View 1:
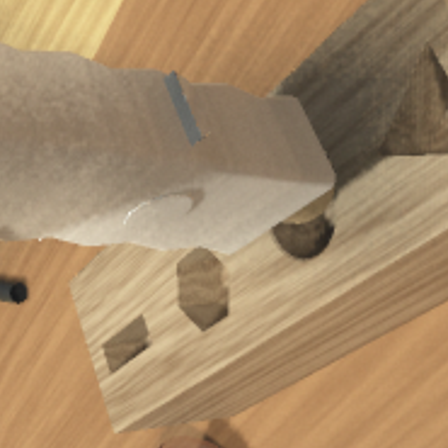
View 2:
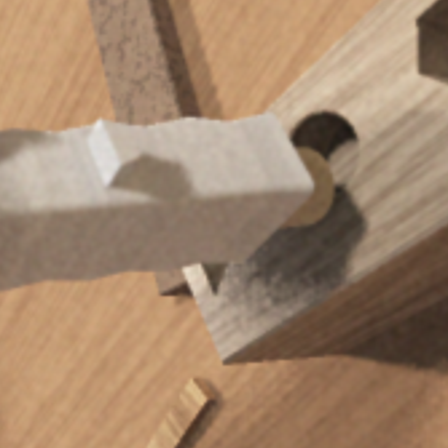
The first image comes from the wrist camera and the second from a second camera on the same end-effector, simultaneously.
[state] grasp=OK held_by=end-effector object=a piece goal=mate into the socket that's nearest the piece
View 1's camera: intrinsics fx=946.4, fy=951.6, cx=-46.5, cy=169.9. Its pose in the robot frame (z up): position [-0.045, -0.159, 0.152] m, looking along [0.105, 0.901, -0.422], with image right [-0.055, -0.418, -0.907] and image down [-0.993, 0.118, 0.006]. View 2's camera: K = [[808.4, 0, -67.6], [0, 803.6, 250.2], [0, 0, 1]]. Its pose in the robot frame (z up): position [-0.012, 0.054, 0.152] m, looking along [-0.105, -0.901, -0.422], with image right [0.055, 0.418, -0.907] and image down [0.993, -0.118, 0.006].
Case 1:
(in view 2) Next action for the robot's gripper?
Swing the piece's rear end 6° toward the top of the picture and 8° toward the viewer, pivoting on its tip. Shift the piece 5 mm toward the top of the picture and 1 mm toward the viewer. Then guide it straight in.
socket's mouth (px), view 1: (299, 214)
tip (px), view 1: (301, 182)
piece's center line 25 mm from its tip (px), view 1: (195, 169)
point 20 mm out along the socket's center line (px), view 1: (203, 217)
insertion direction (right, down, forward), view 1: [0.91, -0.01, 0.42]
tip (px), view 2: (306, 186)
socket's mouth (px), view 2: (319, 155)
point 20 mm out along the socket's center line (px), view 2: (231, 149)
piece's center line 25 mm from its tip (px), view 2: (179, 197)
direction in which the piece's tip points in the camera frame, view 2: [0.95, -0.10, 0.28]
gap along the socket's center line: 1 mm
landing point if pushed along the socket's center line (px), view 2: (311, 186)
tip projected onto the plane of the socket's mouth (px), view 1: (307, 182)

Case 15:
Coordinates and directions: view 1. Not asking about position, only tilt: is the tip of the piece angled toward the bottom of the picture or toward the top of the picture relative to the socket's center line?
down

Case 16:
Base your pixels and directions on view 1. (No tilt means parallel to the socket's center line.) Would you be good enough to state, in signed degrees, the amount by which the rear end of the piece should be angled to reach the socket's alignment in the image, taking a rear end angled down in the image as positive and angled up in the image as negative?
+5°
